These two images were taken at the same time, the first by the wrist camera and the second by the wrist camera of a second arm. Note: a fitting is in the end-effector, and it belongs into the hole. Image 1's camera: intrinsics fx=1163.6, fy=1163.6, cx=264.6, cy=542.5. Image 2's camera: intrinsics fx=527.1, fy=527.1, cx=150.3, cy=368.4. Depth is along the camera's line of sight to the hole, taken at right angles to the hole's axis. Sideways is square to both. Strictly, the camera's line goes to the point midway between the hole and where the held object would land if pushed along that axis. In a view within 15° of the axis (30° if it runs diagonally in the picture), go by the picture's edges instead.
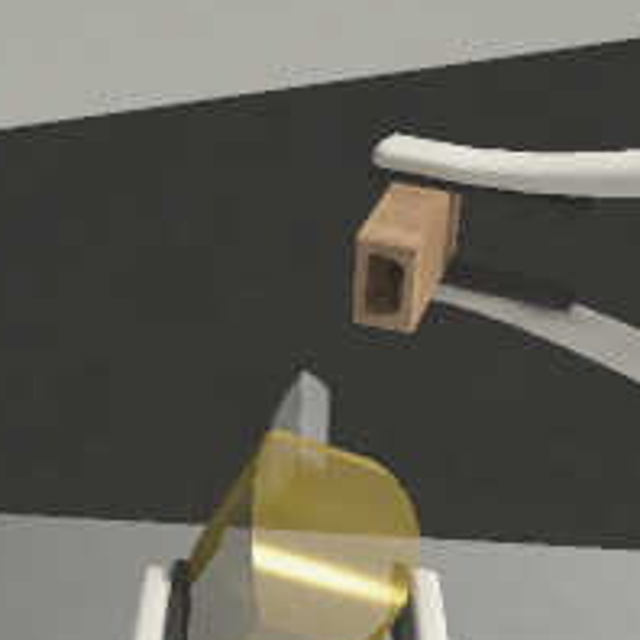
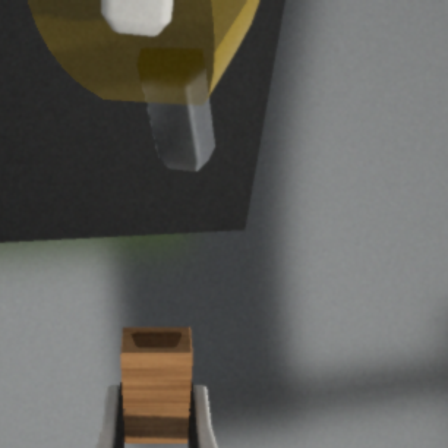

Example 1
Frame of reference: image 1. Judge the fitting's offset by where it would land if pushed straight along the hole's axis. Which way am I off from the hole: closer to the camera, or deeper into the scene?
Closer to the camera.

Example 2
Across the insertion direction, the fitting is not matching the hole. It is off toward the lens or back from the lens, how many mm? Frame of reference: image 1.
Toward the lens, 4.8 mm.

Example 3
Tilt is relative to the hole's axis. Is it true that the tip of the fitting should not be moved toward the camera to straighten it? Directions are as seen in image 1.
Yes

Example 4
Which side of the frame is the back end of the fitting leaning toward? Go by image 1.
Right

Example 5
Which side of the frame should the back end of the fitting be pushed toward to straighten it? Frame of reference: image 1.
Left

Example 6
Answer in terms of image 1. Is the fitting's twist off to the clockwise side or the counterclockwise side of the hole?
clockwise
